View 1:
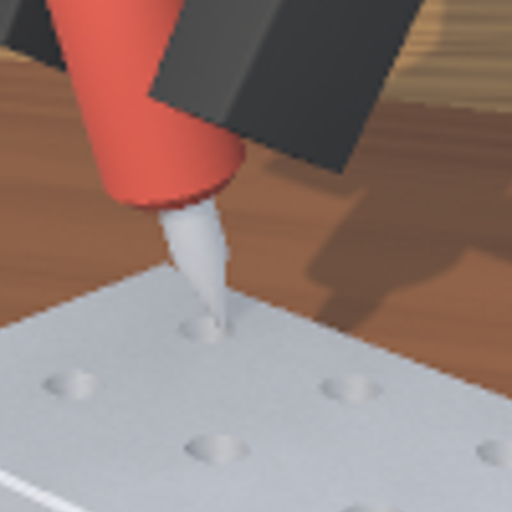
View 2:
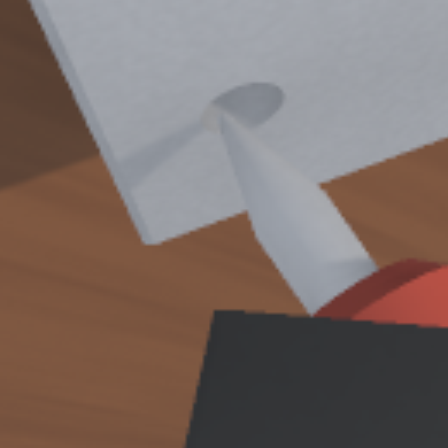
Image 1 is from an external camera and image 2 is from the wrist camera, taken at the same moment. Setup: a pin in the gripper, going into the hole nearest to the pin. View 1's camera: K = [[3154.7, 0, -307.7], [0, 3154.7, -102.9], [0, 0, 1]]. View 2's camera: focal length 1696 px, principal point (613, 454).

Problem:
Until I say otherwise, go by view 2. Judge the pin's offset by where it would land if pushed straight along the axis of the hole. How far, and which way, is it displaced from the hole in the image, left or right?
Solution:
1.4 mm left
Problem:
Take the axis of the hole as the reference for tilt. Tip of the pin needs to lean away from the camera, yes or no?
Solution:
Yes
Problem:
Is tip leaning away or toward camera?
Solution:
toward
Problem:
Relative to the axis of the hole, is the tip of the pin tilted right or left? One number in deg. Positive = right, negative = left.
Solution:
-11.4
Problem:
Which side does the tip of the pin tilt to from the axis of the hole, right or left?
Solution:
left
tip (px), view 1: (221, 324)
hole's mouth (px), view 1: (206, 329)
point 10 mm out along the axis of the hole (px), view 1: (207, 232)
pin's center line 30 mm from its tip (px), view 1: (137, 42)
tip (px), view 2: (221, 115)
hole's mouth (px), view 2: (242, 108)
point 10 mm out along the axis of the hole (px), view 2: (299, 241)
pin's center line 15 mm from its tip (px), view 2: (355, 307)
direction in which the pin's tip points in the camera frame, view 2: [-0.57, -0.82, 0.04]
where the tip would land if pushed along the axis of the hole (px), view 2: (220, 112)
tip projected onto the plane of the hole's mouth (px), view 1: (221, 327)
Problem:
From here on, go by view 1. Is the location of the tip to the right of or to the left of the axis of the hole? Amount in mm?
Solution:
right, 1.4 mm
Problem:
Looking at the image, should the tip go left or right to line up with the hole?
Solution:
left
